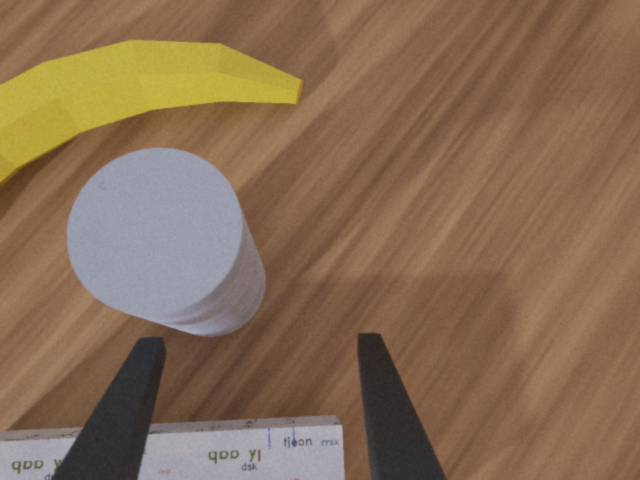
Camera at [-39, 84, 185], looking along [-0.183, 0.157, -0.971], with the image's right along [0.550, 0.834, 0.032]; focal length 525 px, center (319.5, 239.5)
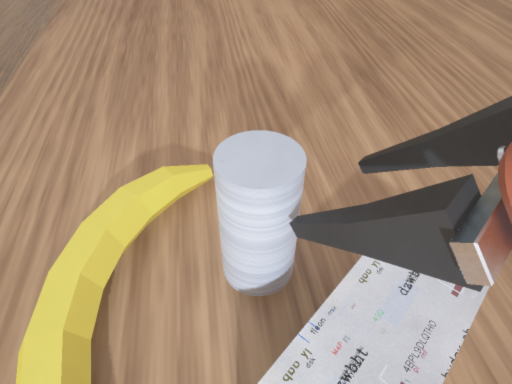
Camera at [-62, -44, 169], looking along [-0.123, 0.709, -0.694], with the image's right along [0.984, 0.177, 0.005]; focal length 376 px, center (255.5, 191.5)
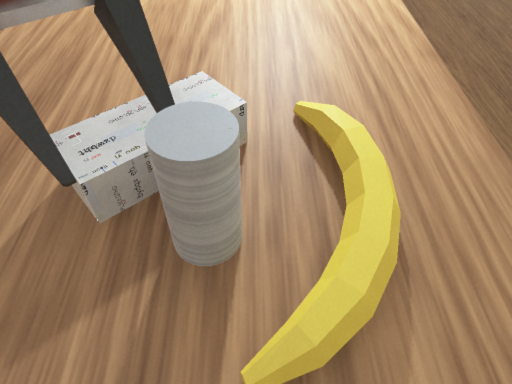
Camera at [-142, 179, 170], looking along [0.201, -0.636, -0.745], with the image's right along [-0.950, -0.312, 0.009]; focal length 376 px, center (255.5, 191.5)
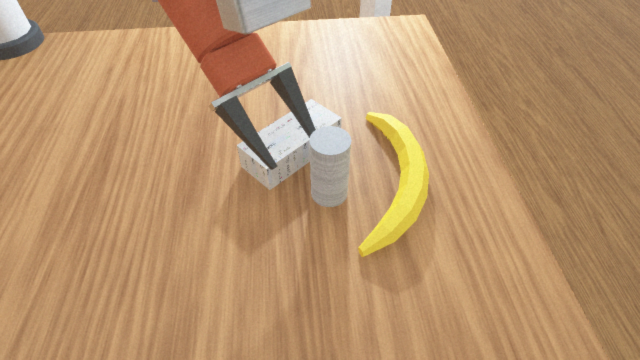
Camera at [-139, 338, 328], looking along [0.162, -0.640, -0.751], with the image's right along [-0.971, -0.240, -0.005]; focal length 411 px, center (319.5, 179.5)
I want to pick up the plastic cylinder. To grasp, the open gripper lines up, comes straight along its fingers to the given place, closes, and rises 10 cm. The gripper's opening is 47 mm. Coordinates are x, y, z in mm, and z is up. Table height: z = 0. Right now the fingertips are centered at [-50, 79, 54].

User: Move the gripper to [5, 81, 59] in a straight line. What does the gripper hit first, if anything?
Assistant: Nothing
